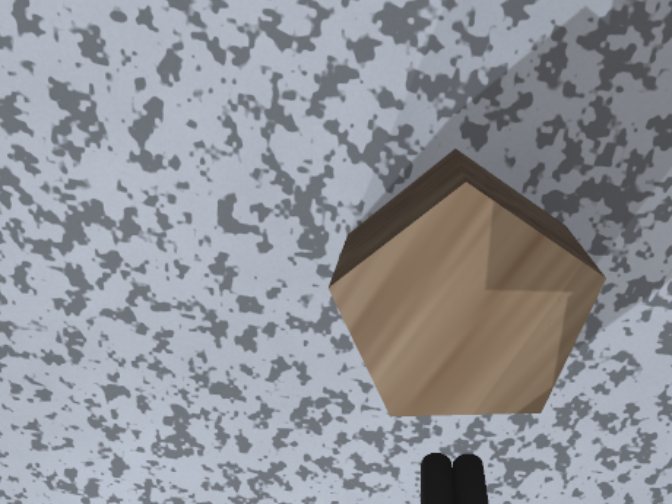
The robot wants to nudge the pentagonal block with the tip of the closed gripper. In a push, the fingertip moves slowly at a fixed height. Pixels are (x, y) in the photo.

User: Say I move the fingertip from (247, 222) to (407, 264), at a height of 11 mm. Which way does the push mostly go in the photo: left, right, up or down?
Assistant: right

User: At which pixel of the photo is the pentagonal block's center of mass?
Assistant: (460, 289)

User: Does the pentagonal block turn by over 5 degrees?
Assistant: No
